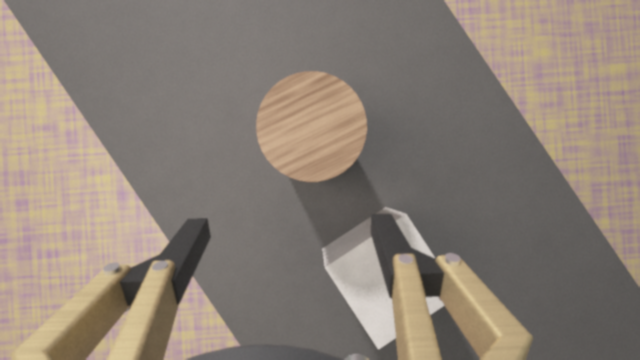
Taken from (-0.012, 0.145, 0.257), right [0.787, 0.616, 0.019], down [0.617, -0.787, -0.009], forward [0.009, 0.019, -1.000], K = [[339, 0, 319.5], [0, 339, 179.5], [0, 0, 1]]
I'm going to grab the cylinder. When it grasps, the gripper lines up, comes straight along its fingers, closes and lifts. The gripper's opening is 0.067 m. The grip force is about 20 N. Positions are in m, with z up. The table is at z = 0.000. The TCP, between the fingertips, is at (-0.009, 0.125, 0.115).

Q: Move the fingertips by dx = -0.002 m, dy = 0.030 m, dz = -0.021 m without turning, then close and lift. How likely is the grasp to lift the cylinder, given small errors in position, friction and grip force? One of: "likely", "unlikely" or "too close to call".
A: too close to call

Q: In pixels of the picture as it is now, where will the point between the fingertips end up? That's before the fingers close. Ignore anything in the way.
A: (327, 168)

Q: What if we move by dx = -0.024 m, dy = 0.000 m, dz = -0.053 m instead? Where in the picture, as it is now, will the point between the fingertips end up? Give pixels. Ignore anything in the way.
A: (263, 188)

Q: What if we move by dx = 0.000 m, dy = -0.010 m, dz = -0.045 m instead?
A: (285, 229)

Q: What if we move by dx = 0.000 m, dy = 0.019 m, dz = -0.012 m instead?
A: (318, 189)

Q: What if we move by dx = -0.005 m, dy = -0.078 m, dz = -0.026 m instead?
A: (188, 338)

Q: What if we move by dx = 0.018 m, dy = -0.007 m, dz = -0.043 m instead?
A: (313, 246)

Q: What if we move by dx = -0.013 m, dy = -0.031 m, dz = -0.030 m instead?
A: (236, 252)

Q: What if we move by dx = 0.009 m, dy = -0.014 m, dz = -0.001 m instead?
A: (287, 265)
